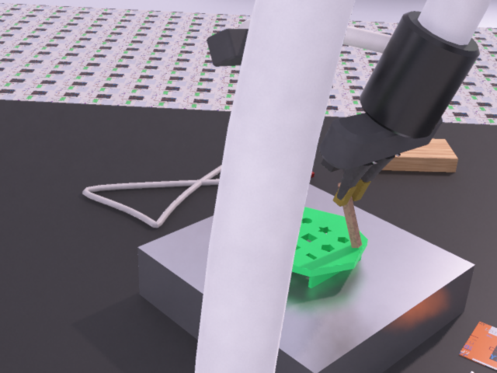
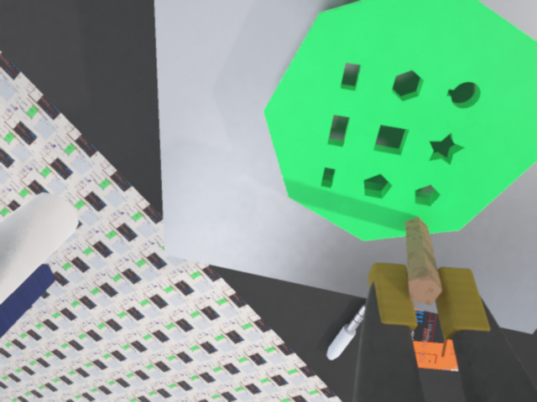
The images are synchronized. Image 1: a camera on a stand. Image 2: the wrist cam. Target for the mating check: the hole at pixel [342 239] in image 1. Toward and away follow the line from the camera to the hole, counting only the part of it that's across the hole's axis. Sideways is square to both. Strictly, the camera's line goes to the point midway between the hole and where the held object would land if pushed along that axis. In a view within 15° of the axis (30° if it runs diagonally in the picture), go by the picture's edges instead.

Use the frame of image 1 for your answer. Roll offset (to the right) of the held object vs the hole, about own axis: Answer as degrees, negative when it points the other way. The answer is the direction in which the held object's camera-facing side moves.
+3

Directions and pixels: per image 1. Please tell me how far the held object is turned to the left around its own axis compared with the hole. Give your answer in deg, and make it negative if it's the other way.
-3

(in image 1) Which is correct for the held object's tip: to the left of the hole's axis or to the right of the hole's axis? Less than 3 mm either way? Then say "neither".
right

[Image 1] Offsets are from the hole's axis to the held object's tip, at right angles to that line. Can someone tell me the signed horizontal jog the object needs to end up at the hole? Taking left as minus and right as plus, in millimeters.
-12.0 mm

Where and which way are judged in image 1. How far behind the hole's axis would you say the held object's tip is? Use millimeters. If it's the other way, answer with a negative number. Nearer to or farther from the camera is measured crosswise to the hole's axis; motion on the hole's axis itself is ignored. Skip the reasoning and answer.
-8.6

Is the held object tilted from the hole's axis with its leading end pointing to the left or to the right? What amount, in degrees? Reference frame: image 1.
17° right

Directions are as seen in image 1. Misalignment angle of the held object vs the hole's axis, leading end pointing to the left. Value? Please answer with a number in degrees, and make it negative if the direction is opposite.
-17

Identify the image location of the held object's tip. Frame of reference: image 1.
(356, 245)

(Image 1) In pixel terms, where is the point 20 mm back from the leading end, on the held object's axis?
(351, 225)

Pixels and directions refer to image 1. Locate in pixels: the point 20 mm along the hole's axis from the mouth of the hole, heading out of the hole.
(345, 219)

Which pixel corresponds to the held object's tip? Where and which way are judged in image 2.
(415, 227)

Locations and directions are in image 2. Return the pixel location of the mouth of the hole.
(426, 196)

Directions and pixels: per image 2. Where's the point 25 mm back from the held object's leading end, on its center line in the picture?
(418, 248)

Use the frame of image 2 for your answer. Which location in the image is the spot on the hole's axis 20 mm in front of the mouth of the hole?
(435, 223)

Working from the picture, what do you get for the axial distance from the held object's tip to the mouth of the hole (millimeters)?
1.4

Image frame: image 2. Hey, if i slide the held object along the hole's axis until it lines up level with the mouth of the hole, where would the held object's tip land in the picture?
(415, 225)

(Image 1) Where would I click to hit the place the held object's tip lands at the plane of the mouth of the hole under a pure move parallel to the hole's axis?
(356, 246)

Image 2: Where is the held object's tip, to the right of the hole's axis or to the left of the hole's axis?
left

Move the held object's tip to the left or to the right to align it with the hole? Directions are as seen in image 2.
right

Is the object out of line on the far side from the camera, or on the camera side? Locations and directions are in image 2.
On the far side from the camera, 12.8 mm.

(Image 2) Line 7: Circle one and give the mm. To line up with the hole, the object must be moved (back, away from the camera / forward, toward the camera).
Forward, toward the camera, 12.8 mm

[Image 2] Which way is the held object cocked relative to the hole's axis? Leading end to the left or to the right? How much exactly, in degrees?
1° right

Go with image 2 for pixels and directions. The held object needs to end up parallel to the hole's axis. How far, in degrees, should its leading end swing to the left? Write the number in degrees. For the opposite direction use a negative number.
+1
